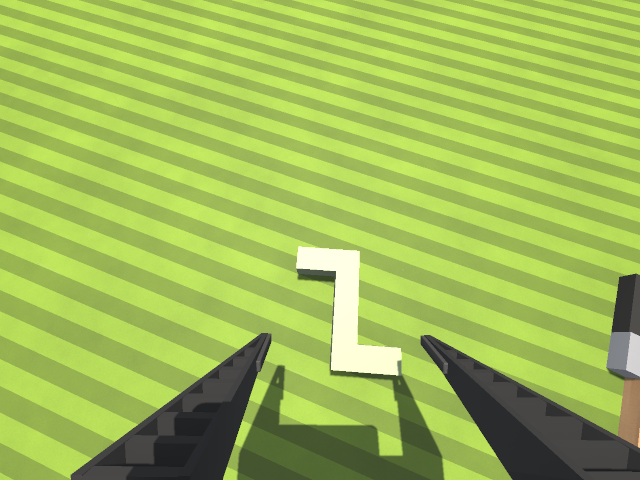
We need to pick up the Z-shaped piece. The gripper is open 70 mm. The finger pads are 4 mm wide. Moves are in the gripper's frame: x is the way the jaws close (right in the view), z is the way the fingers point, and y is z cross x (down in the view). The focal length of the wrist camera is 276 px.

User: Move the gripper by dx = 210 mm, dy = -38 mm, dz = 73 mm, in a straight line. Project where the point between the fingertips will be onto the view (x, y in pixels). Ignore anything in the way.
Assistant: (628, 246)

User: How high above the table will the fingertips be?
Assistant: 19 mm

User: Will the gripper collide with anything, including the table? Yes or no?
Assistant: No
